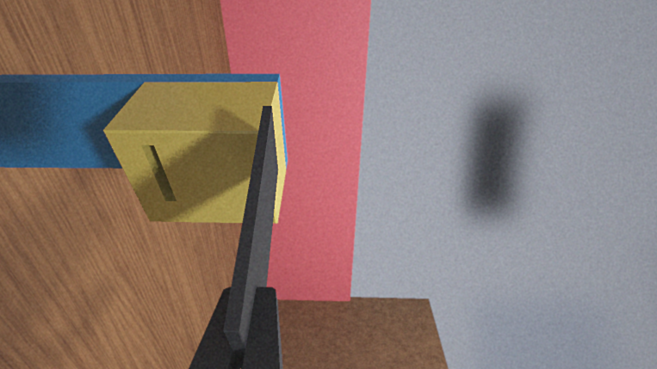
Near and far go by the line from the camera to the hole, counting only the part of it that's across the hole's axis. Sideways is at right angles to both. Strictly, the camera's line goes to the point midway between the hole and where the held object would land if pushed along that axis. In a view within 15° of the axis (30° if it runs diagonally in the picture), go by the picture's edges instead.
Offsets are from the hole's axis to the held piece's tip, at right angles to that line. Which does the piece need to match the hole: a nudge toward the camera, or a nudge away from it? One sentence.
It needs a nudge away from the camera.

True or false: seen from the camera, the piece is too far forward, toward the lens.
True

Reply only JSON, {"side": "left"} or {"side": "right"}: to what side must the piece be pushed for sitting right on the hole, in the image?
{"side": "left"}

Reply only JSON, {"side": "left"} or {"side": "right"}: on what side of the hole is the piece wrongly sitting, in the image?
{"side": "right"}

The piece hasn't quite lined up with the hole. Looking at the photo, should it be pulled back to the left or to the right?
It should be pulled back to the left.

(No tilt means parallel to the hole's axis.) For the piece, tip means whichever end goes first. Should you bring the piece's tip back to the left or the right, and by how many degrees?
The right, 4°

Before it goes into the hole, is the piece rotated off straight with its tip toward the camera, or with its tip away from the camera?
It's rotated with its tip toward the camera.

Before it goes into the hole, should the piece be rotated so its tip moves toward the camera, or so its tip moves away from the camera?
It should be rotated so its tip moves away from the camera.
